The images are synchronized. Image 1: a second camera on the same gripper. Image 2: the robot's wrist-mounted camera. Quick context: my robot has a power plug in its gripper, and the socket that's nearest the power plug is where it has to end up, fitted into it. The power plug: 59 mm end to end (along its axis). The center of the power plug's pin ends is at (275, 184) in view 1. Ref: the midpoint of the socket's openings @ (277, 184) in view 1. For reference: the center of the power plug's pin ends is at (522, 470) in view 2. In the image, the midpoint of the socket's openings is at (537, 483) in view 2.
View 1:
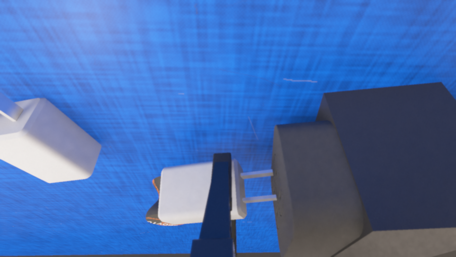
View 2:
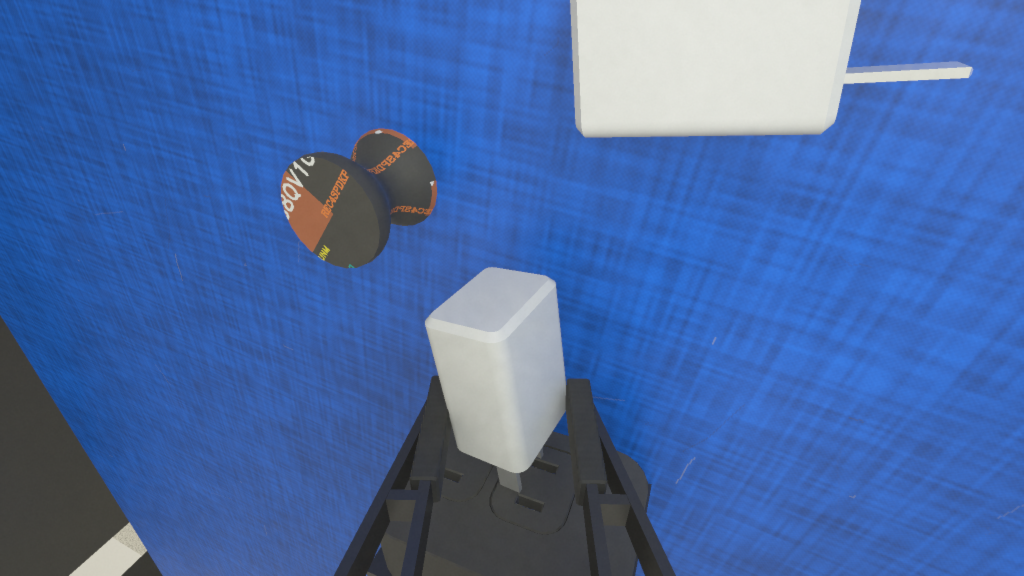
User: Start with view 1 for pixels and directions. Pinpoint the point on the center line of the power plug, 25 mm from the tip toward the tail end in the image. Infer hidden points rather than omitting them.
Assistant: (227, 189)

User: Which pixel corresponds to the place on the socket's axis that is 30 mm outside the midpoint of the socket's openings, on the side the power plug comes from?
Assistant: (216, 188)

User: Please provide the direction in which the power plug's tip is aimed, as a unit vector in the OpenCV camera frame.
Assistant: [0.97, -0.15, -0.18]

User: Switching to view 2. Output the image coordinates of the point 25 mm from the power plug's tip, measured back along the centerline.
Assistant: (511, 405)

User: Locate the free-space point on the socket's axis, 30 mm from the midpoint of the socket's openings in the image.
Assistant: (537, 407)

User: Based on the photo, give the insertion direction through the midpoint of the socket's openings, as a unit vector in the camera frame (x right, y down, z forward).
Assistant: [0.02, 0.85, 0.52]

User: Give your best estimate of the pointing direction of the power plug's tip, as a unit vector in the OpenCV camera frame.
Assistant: [0.13, 0.87, 0.47]

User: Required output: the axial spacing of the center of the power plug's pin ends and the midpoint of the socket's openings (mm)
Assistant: 0.6

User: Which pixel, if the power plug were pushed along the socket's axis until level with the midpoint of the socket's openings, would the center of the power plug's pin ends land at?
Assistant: (522, 471)

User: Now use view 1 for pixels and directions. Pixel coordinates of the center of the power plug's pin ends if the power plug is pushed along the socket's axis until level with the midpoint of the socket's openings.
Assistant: (276, 184)

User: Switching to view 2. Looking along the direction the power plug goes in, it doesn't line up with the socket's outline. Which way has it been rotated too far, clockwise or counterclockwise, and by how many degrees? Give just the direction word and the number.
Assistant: clockwise 8

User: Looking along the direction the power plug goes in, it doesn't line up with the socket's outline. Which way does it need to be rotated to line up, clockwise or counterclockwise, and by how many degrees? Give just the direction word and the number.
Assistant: counterclockwise 8

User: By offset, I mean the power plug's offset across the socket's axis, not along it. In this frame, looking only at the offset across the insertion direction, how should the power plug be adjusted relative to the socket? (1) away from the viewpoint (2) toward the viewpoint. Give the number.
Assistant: 2

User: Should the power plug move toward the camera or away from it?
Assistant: toward

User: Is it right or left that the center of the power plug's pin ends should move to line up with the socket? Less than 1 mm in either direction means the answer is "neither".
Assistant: right

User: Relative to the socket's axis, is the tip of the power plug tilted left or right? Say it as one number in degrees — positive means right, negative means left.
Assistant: 6

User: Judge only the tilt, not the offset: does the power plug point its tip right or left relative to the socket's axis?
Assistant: right

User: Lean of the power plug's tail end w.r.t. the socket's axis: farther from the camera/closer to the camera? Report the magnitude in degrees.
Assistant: 3 degrees farther

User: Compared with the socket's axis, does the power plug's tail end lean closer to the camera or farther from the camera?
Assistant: farther

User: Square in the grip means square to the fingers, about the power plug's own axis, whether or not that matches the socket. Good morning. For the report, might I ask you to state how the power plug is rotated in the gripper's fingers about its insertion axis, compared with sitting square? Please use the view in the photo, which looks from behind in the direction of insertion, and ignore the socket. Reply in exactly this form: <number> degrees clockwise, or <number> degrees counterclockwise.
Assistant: 30 degrees clockwise

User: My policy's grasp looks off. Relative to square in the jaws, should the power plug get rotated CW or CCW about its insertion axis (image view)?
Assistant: CCW
